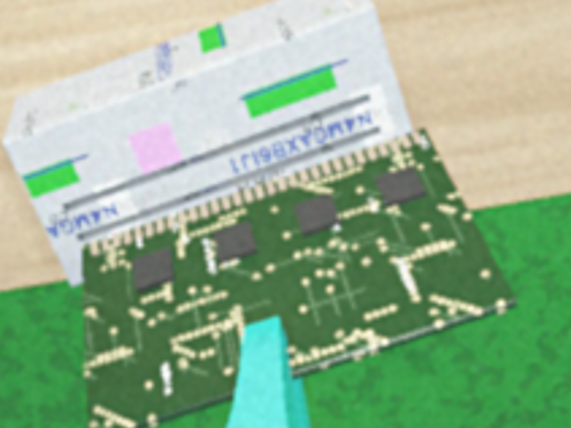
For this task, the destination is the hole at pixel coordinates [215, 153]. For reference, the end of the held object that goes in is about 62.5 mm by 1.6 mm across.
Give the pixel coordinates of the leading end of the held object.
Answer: [251, 189]
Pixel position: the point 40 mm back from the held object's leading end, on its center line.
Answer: [294, 352]
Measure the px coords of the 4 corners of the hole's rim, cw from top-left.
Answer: [64, 203], [365, 93], [368, 102], [68, 211]
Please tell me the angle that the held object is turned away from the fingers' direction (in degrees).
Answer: 13°
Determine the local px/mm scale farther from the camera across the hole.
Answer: 4.8
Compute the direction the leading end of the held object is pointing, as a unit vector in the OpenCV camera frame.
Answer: [-0.13, -0.57, 0.81]
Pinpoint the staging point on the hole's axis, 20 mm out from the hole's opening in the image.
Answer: [222, 195]
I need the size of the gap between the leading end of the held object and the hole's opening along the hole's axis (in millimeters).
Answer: 22.3 mm
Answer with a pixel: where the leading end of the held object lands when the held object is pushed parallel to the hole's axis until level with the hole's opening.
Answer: [240, 143]
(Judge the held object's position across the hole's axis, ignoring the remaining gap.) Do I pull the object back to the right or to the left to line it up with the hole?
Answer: left
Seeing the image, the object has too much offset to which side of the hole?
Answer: The right
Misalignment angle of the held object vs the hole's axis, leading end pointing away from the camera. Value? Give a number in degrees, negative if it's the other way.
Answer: -12
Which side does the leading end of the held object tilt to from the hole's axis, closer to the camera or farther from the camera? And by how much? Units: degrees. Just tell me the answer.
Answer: Closer, 12°
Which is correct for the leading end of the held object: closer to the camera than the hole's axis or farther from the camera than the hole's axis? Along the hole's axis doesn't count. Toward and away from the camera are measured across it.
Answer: Closer
